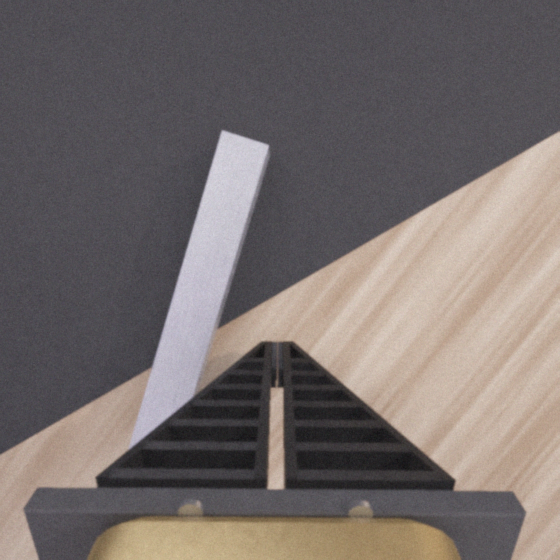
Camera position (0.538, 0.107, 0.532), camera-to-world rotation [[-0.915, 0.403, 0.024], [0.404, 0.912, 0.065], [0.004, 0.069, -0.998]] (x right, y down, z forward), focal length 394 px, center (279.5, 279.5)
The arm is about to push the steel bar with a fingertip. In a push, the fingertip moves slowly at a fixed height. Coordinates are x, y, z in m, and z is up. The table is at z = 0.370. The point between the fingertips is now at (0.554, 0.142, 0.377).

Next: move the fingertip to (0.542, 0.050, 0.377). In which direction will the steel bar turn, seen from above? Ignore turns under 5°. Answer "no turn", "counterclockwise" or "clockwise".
counterclockwise

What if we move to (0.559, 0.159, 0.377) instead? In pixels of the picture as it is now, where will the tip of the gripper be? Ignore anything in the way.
(282, 394)

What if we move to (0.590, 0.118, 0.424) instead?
(123, 367)

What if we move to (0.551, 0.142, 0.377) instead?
(285, 346)
